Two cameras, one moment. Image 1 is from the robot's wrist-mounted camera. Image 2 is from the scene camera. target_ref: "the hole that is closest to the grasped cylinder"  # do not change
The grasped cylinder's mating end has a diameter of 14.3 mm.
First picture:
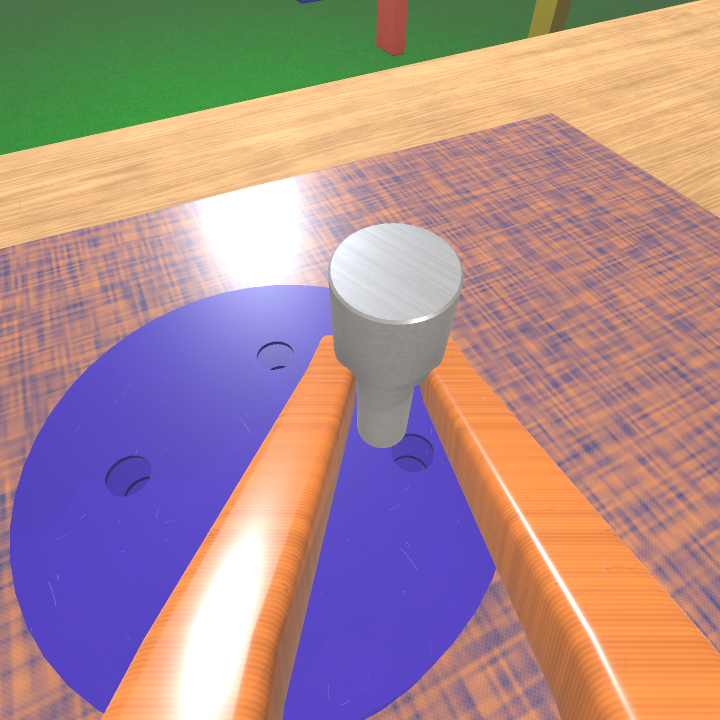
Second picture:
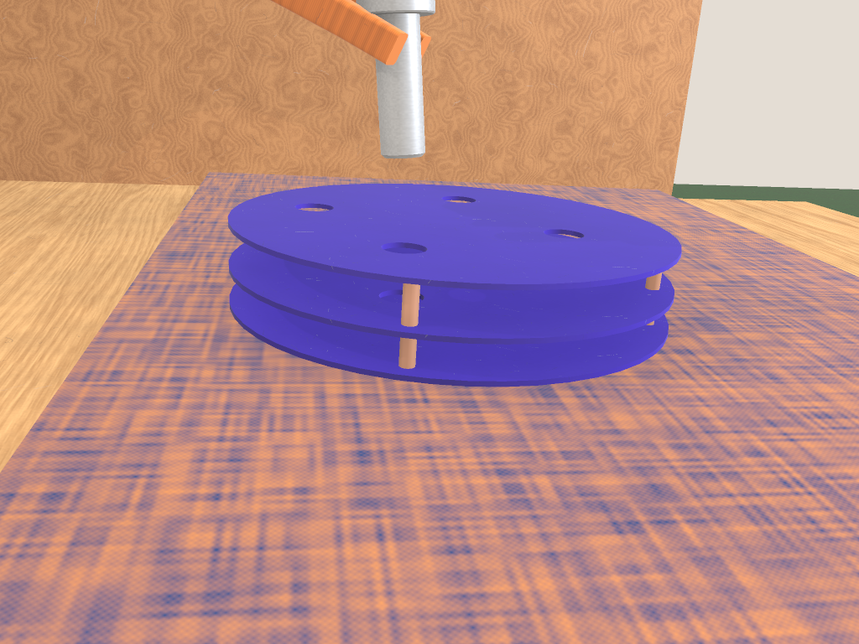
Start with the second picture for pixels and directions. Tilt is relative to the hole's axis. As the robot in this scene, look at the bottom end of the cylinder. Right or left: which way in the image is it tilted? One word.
right
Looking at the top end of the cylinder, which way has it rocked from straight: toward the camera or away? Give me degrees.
Away from the camera, 2.6°
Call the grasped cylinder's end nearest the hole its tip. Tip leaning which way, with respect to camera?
Toward the camera.
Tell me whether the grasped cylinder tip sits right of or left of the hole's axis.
Left
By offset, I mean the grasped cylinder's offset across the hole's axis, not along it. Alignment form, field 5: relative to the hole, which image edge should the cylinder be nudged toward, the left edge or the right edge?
Right edge
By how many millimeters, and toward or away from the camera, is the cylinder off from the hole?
13.3 mm away from the camera.
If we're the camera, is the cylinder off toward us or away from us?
away from us
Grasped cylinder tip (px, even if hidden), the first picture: [381, 426]
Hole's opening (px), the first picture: [412, 452]
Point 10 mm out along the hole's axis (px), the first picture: [415, 437]
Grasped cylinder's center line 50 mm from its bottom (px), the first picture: [390, 323]
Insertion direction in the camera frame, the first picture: [-0.01, 0.63, 0.78]
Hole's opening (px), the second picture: [404, 247]
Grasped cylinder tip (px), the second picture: [403, 156]
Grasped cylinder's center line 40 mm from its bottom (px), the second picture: [396, 25]
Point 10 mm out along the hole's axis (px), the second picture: [405, 216]
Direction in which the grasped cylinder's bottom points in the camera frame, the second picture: [0.04, 0.96, 0.28]
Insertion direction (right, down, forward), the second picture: [-0.06, 0.94, 0.32]
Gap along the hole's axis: 26.8 mm
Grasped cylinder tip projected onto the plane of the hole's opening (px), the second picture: [399, 238]
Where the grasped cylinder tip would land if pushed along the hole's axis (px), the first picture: [378, 468]
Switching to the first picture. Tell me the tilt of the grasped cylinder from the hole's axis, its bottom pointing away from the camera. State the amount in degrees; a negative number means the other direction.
6.4
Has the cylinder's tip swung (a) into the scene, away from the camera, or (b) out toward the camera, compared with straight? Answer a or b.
a
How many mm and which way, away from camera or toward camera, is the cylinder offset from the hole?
8.1 mm toward the camera.
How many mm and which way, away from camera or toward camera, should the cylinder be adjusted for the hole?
8.1 mm away from the camera.
